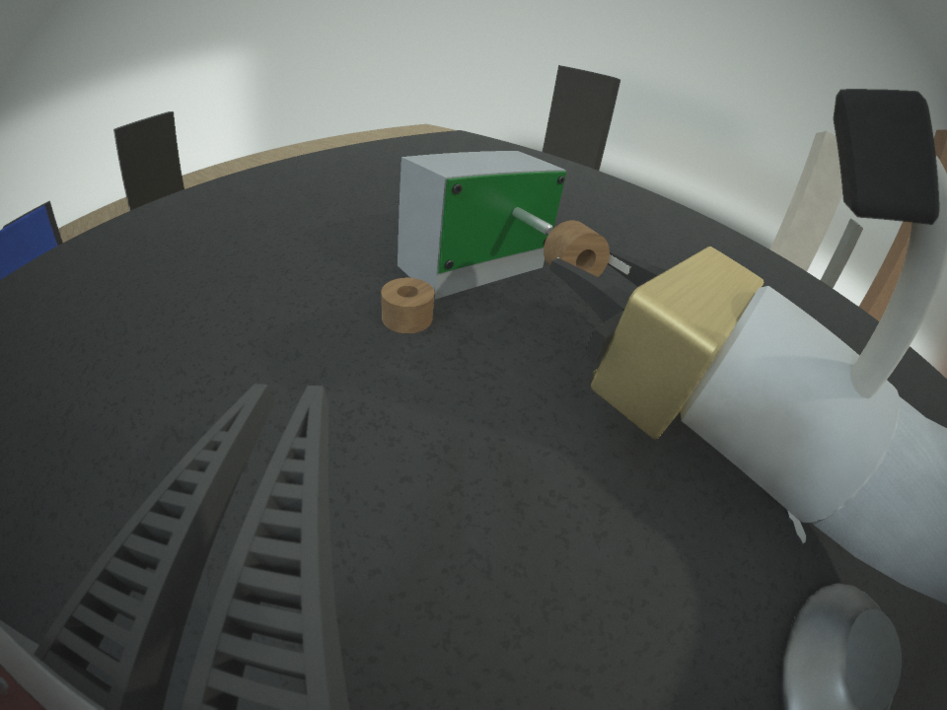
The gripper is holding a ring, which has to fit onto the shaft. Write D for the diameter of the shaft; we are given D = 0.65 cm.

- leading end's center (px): (567, 245)
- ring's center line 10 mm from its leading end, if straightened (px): (581, 254)
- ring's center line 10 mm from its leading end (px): (577, 253)
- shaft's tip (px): (550, 230)
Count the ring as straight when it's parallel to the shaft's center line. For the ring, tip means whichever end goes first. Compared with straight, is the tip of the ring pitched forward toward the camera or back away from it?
The tip is pitched back away from the camera.
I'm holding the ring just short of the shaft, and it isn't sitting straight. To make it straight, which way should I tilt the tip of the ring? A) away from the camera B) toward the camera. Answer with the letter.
B
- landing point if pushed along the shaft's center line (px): (539, 229)
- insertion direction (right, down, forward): [-0.60, -0.58, 0.55]
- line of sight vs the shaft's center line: 55°
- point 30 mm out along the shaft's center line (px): (589, 254)
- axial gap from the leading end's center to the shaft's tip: 20.9 mm
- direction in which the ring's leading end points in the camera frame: [-0.33, -0.60, 0.73]
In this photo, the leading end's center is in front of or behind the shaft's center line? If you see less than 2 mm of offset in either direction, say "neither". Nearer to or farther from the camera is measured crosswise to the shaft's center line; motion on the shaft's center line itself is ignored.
in front
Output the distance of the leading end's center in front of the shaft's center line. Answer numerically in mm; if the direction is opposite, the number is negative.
9.1
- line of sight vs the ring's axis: 40°
